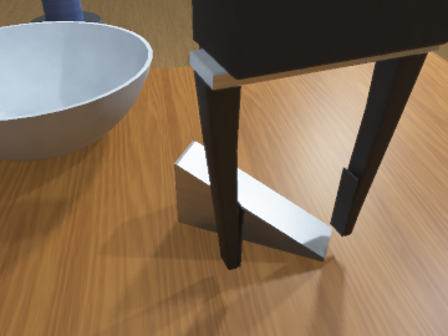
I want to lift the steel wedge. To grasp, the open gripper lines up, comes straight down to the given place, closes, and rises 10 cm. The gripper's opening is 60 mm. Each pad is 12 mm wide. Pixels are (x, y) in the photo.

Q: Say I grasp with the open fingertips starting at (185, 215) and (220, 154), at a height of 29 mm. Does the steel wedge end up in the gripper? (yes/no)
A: yes
